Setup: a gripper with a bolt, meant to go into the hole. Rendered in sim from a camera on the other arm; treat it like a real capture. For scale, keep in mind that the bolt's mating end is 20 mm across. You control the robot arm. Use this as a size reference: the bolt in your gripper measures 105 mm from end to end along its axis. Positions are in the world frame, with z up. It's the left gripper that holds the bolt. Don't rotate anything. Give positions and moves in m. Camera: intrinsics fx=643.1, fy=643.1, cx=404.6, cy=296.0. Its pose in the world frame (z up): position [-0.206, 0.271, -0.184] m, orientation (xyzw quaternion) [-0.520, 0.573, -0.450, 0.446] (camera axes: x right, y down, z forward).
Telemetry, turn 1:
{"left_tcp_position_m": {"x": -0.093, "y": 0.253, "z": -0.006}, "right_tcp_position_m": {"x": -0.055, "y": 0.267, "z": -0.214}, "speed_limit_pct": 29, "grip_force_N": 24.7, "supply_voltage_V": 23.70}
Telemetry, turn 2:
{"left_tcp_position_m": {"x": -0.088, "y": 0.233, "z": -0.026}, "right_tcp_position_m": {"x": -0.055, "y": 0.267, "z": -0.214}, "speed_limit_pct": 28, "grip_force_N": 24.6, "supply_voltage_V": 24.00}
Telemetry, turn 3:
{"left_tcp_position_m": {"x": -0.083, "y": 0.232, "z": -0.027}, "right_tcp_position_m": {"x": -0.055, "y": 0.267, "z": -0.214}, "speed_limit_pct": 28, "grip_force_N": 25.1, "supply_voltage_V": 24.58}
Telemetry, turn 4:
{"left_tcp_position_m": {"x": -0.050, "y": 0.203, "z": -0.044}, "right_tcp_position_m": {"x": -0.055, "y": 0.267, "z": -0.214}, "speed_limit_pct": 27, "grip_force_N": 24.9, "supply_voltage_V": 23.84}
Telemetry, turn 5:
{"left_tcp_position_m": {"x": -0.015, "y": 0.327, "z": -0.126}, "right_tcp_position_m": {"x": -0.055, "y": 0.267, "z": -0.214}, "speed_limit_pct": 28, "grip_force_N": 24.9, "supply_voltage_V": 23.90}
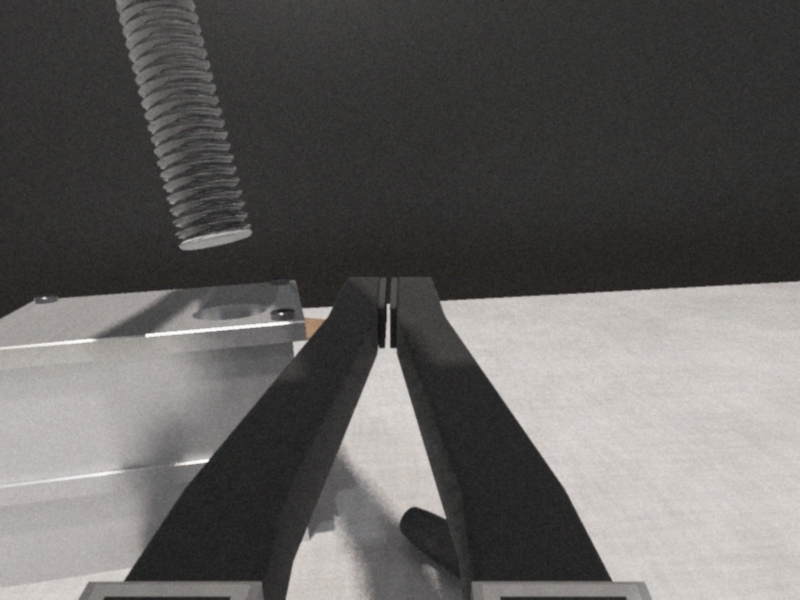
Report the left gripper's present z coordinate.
-0.126
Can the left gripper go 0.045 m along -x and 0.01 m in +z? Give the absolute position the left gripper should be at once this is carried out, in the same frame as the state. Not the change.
{"x": -0.060, "y": 0.327, "z": -0.116}
